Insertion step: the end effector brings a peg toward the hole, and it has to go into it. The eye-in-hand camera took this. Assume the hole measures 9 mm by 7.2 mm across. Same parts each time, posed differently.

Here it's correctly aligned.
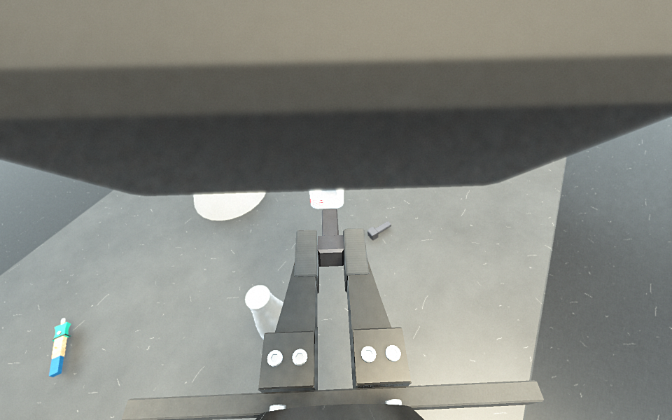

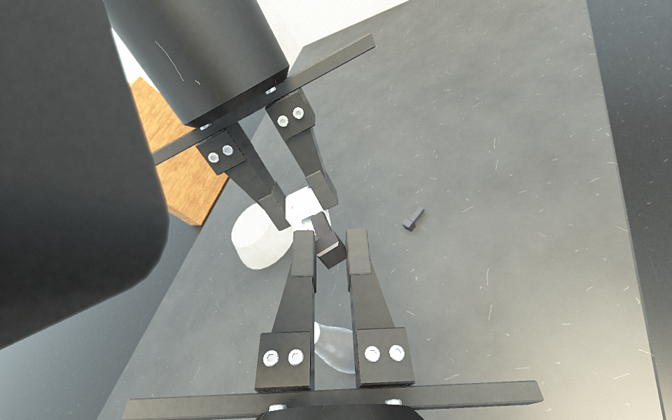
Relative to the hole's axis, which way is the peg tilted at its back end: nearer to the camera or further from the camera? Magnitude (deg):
3 deg nearer

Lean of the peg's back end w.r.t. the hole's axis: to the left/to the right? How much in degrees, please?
8 deg right

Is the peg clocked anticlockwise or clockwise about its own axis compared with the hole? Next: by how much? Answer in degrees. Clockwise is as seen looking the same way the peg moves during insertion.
3 deg anticlockwise

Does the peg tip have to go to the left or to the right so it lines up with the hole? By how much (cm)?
0.5 cm left
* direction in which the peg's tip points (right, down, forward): [-0.27, -0.54, 0.80]

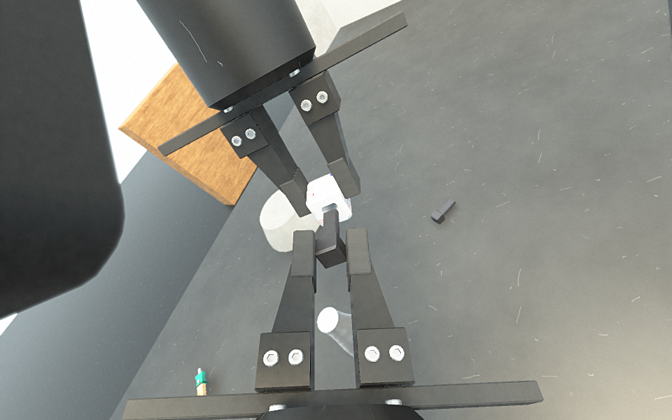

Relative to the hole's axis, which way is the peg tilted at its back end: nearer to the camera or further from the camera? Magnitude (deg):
3 deg nearer

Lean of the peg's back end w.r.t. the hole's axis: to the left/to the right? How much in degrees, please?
1 deg left

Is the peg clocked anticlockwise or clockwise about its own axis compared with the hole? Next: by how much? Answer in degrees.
1 deg anticlockwise

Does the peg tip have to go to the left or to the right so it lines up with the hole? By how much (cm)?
0.1 cm left
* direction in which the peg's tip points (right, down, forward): [-0.01, -0.61, 0.79]

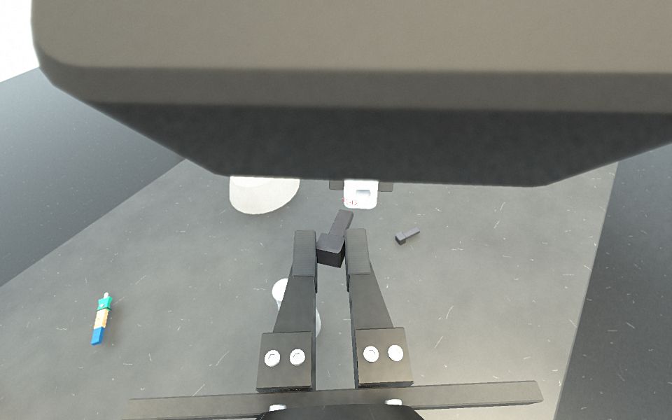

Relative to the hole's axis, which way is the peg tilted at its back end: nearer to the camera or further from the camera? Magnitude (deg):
1 deg nearer

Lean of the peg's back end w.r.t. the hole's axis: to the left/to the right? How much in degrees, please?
12 deg left

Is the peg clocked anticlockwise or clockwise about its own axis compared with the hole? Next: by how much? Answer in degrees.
0 deg

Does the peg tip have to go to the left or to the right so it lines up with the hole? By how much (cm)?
0.9 cm right
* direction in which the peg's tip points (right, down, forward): [0.28, -0.61, 0.74]

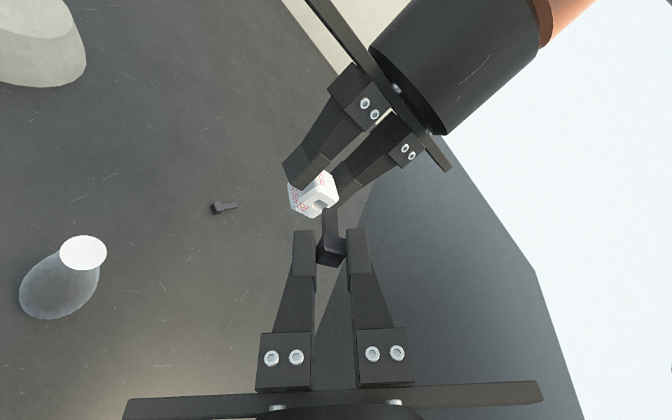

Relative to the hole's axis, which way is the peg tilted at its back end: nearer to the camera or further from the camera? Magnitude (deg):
14 deg nearer

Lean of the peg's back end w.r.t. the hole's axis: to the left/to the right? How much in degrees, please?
9 deg left

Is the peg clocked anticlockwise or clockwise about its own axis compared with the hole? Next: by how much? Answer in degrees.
27 deg anticlockwise

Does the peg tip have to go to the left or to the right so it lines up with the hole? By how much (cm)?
0.4 cm left
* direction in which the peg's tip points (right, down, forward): [-0.04, -0.65, 0.76]
